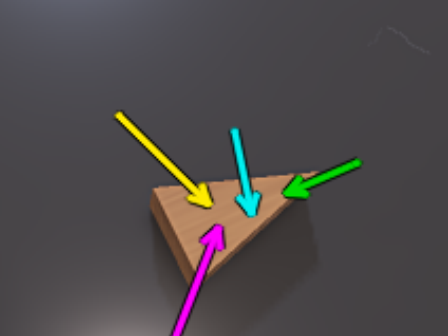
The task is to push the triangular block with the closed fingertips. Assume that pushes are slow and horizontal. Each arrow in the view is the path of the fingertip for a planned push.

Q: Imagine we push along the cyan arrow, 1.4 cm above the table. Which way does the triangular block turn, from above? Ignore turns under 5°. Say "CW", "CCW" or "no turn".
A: CW

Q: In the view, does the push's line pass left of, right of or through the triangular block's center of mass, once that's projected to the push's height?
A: Right of it

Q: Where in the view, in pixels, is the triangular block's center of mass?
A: (219, 221)

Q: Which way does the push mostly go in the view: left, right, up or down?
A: down

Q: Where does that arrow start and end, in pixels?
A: From (234, 131) to (251, 213)
